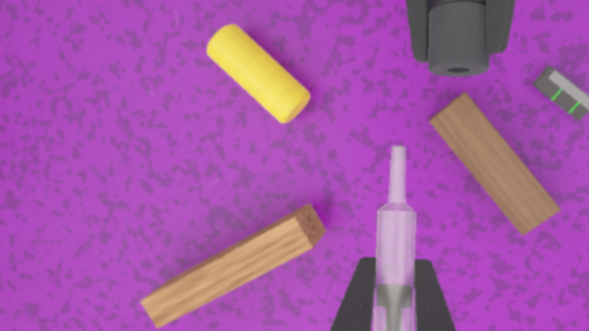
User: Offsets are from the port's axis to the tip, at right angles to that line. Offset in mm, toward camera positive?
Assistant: 3.7 mm
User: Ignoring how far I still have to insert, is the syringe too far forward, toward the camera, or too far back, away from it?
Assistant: It's too far forward.
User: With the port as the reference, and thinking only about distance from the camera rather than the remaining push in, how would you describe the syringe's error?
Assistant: Closer to the camera than the target
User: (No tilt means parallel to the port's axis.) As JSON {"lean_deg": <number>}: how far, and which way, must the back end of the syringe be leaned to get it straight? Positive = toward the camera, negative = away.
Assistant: {"lean_deg": -6.6}
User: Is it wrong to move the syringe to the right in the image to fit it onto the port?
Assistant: No
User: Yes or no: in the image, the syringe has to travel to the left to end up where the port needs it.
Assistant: No
